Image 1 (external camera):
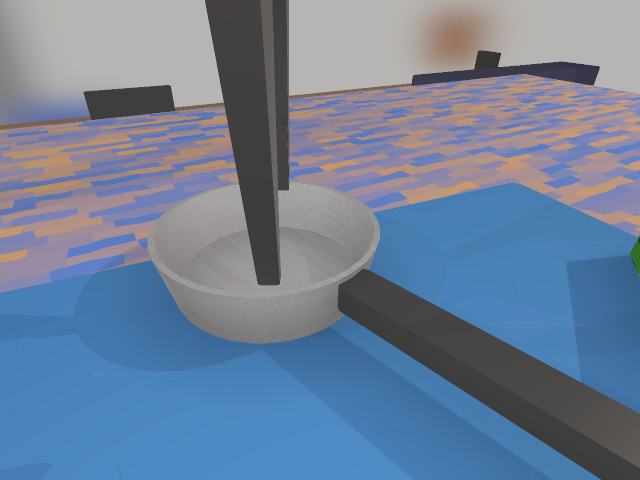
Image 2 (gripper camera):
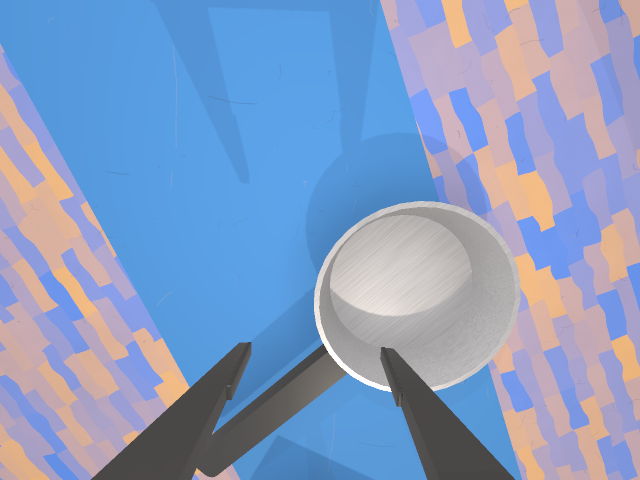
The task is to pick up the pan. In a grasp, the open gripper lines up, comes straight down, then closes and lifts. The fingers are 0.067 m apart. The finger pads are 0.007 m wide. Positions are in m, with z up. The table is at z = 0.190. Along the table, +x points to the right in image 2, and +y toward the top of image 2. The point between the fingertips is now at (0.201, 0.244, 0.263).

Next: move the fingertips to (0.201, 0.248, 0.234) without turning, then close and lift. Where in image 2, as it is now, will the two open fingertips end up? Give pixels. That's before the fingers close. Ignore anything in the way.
(263, 314) and (369, 318)

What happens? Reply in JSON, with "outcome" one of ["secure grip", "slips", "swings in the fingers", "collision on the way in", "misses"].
{"outcome": "misses"}
